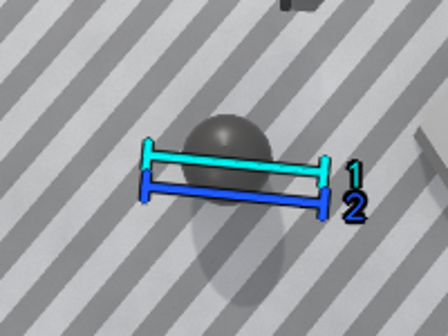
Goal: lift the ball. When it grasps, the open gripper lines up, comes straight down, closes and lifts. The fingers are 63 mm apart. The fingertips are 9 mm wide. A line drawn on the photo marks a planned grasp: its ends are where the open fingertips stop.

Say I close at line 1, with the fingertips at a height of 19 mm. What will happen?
It's held firmly, and lifts cleanly.
